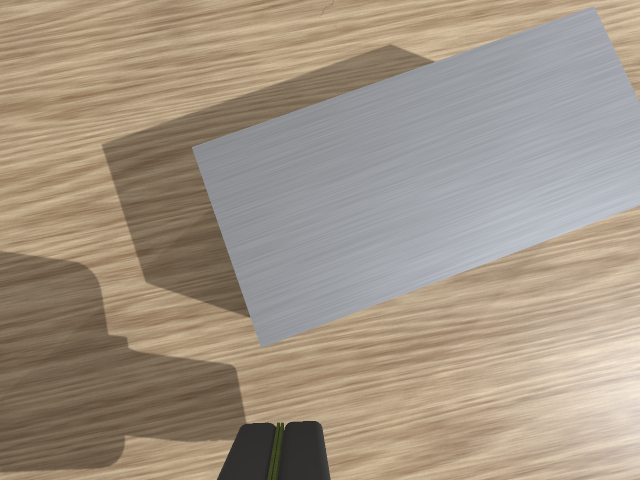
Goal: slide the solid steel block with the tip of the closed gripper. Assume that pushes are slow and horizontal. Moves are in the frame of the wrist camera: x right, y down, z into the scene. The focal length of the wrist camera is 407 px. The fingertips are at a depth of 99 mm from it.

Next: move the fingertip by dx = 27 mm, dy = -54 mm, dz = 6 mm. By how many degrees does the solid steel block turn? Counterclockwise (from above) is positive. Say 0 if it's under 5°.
-18
